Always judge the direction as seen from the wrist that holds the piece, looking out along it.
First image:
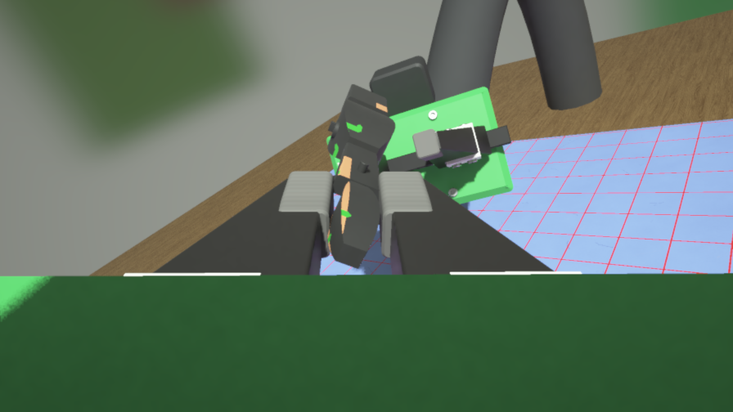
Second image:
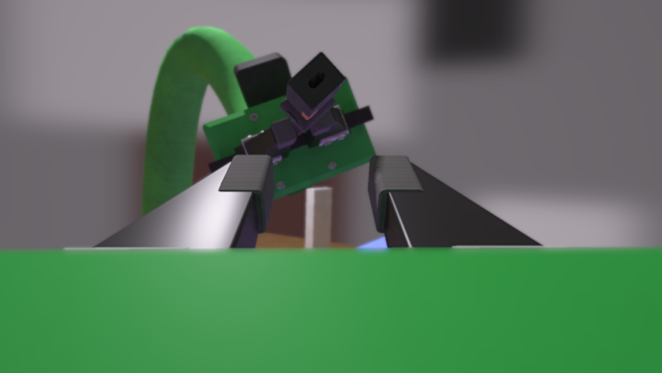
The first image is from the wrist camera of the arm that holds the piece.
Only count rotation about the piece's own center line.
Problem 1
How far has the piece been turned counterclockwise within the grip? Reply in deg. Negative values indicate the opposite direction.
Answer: -22.5
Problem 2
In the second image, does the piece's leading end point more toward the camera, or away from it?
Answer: Toward
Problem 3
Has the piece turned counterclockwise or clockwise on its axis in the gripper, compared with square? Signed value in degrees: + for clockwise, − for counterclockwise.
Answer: +22.5
